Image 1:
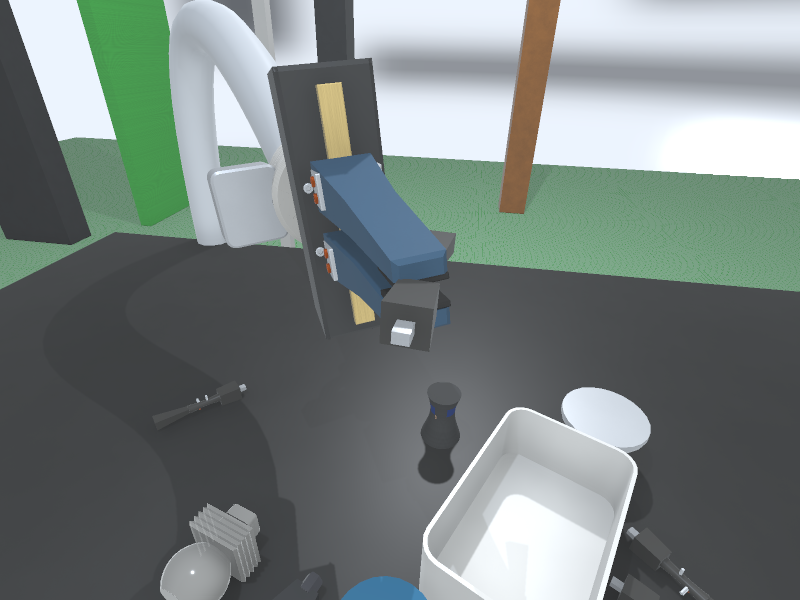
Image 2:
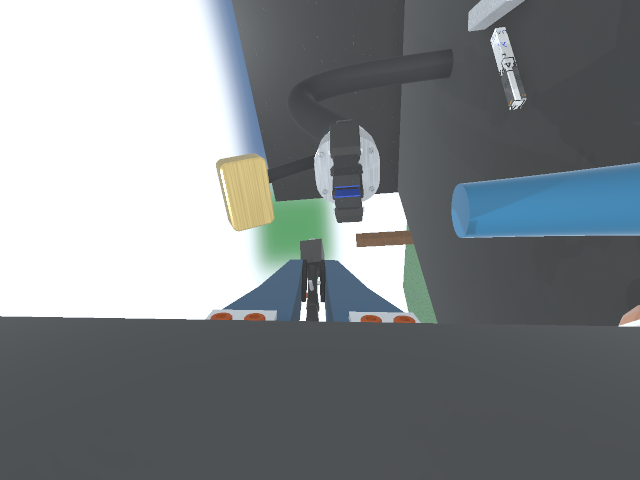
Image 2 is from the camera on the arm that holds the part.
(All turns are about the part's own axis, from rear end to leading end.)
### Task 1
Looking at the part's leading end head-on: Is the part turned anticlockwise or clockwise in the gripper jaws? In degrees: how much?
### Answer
9° clockwise
